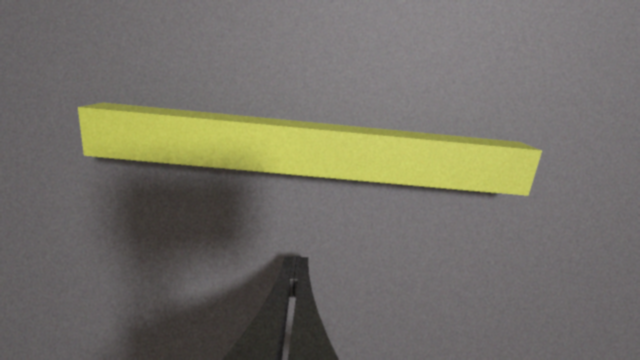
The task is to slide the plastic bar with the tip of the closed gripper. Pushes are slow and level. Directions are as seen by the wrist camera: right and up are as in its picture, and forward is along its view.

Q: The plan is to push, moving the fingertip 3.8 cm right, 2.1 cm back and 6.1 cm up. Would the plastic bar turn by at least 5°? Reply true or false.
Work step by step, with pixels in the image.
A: The push goes from (296, 263) to (390, 118).
In the image, it goes mostly up.
The center of mass is at (312, 148).
The push's line passes right of the center of mass.
Pushing up, right of the center of mass, turns it counterclockwise.
Answer: true

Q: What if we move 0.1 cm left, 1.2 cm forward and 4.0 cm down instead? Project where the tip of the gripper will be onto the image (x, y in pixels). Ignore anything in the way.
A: (296, 341)

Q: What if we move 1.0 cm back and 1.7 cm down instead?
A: (294, 311)
